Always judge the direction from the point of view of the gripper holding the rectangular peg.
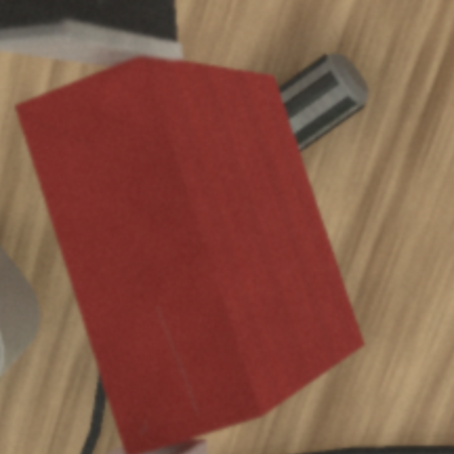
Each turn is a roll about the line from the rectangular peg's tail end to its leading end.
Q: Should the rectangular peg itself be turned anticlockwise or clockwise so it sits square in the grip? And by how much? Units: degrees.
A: clockwise, 15.5 degrees
